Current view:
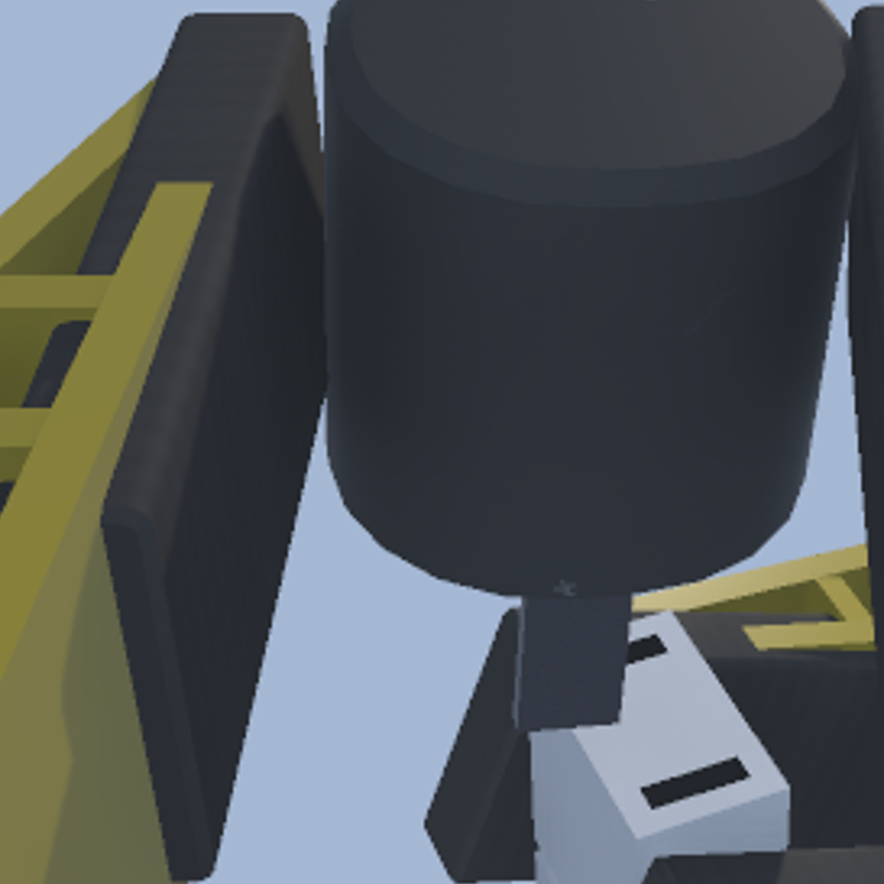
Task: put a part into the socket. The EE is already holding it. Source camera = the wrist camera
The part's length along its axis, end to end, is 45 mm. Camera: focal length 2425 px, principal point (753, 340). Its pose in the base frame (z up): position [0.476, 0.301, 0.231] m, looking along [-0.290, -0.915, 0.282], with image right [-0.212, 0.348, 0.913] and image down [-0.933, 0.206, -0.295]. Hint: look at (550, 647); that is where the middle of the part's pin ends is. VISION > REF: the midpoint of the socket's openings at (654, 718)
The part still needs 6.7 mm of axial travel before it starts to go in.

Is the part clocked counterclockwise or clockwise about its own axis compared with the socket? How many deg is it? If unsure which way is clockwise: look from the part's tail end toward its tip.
clockwise, 13.0 degrees

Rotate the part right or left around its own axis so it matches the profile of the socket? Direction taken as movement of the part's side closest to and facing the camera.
right

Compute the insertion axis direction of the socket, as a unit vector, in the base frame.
[-0.93, -0.36, -0.10]

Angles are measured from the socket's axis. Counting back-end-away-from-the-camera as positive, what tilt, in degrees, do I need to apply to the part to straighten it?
4.2 degrees

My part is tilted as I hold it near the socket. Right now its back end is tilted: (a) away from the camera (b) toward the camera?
b

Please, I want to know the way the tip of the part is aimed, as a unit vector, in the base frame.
[-0.88, -0.45, -0.15]

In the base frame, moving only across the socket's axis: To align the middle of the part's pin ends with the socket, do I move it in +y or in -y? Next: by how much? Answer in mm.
+y, 2 mm

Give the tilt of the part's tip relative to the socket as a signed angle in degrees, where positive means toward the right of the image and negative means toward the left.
-4.6°

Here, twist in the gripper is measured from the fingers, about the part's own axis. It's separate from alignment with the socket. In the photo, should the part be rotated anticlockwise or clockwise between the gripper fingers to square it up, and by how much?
It should be rotated 11.6° clockwise between the fingers.

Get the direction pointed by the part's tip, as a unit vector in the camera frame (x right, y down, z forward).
[-0.11, 0.77, 0.62]

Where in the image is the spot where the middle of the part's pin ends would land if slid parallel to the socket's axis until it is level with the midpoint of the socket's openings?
(552, 725)
